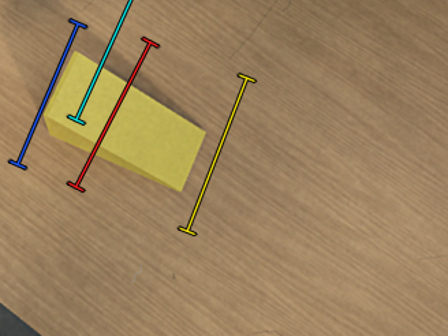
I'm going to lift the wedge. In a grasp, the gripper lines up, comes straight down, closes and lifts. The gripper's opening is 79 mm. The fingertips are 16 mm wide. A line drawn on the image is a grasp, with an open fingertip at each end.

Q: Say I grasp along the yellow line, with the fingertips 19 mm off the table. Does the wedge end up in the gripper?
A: No.
